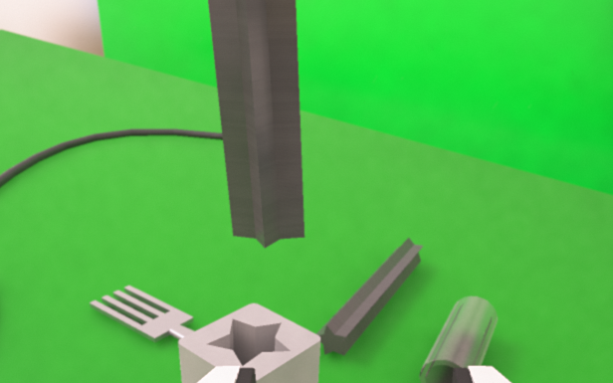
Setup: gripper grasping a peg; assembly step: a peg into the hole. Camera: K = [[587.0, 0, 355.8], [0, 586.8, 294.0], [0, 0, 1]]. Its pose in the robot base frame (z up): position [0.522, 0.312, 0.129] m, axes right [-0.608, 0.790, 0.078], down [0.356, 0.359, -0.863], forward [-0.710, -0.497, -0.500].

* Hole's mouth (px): [250, 339]
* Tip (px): [270, 231]
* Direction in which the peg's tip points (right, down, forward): [-0.01, 0.86, 0.52]
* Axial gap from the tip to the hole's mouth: 22.0 mm
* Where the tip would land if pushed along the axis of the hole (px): [270, 328]
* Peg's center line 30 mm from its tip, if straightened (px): [271, 63]
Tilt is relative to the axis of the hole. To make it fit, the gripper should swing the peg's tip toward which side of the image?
Left
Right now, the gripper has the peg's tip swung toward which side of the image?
Right
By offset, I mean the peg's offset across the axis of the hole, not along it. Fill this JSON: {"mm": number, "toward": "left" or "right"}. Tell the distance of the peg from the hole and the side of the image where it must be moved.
{"mm": 3.8, "toward": "left"}
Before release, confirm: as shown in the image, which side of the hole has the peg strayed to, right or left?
Right
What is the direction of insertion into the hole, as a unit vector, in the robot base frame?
[0.00, 0.00, -1.00]
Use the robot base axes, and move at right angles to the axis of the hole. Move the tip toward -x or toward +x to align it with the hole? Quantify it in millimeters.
+x, 5.5 mm
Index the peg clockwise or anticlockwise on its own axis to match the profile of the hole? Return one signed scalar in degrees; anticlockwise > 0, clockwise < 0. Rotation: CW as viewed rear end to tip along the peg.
0
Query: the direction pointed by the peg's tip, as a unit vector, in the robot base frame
[-0.05, 0.04, -1.00]
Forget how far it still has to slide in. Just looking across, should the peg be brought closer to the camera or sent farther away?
closer
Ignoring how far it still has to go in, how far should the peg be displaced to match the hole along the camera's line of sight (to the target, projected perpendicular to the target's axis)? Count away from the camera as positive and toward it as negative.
-3.9 mm
